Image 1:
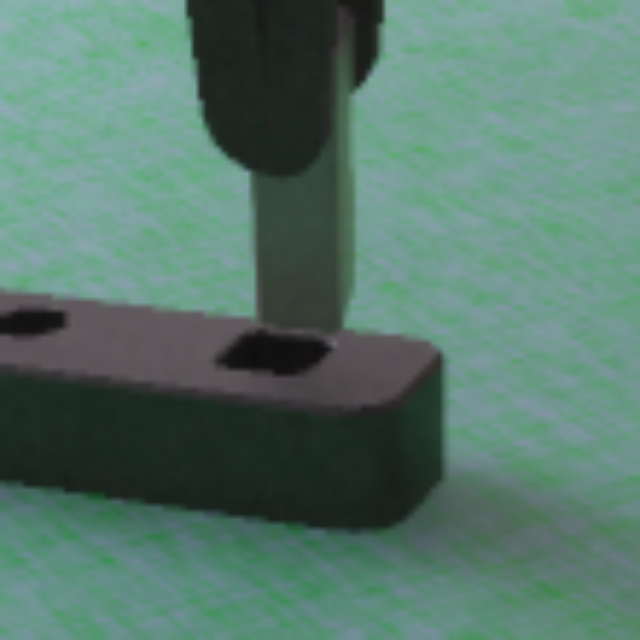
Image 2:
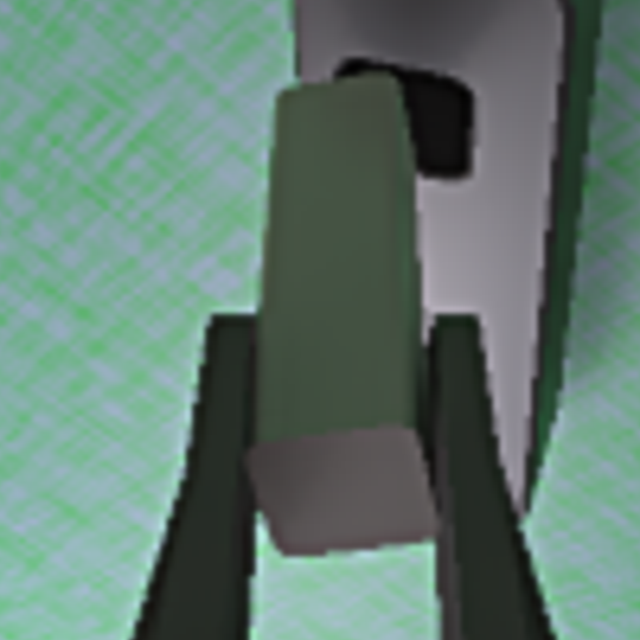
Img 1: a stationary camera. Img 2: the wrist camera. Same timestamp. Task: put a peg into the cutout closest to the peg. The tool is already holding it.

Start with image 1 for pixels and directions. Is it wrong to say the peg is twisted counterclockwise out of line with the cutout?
No
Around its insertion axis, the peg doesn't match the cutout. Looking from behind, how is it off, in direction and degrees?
Counter-clockwise by 10.4°
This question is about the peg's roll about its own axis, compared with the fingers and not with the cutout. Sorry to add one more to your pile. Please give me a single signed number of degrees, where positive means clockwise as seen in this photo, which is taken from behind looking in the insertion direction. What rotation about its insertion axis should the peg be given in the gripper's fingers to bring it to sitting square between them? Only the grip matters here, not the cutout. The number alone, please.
10.4
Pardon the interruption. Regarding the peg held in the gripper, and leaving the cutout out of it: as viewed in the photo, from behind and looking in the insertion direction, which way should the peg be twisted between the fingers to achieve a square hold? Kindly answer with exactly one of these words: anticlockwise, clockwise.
clockwise
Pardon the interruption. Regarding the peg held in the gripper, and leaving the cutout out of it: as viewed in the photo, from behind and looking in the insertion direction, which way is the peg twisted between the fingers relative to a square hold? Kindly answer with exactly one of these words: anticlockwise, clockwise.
anticlockwise
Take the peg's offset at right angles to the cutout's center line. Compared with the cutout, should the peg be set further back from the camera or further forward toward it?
Further forward
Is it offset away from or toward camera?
Away
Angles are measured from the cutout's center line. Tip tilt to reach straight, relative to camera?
21.3° toward the camera.
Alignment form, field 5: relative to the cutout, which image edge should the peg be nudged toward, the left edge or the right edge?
Left edge
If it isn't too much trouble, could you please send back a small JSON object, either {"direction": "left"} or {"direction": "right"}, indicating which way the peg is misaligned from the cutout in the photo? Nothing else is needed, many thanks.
{"direction": "right"}
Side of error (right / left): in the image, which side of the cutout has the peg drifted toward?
Right
